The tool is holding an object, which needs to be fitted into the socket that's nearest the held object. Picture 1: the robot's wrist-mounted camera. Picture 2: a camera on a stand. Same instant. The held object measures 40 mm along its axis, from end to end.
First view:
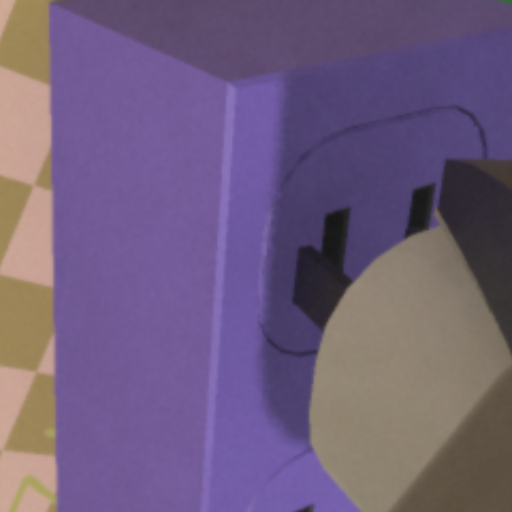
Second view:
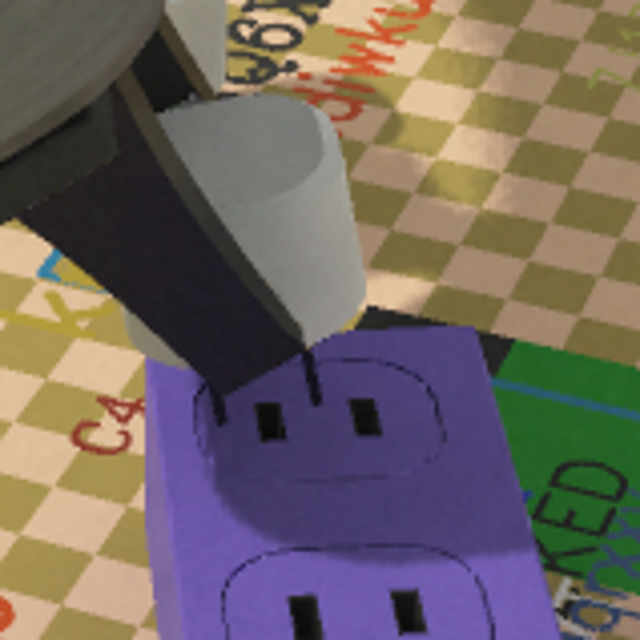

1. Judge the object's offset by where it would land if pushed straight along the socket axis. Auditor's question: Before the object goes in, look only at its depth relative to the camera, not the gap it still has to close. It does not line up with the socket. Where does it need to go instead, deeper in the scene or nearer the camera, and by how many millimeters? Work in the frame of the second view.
Deeper in the scene, 1.2 mm

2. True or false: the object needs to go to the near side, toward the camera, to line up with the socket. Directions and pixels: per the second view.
False

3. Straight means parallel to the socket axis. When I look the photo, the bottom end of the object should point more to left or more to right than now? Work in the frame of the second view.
left

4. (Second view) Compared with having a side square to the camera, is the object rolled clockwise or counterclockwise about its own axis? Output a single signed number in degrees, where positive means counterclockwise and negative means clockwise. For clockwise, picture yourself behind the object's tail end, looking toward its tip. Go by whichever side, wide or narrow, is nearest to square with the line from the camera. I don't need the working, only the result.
-1

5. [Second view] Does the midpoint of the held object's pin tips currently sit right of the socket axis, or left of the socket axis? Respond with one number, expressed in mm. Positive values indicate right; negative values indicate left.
-6.7

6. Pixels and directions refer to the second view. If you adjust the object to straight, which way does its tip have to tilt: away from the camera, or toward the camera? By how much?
Toward the camera, 3 degrees

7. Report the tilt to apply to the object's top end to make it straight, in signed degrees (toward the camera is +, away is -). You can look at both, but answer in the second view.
-3°
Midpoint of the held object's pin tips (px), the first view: (353,262)
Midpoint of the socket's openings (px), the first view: (377,232)
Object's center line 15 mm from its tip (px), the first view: (439,334)
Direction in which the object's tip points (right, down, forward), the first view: [-0.38, -0.47, 0.80]
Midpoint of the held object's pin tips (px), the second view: (267,402)
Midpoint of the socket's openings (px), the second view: (317,419)
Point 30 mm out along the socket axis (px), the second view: (324,232)
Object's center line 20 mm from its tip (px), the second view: (241,283)
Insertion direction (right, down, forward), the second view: [0.00, 0.81, 0.59]
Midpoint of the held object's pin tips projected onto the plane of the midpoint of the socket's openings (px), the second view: (267,423)
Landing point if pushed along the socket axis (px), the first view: (330,249)

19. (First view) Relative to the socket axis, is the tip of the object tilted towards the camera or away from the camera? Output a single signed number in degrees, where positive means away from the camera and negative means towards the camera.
9
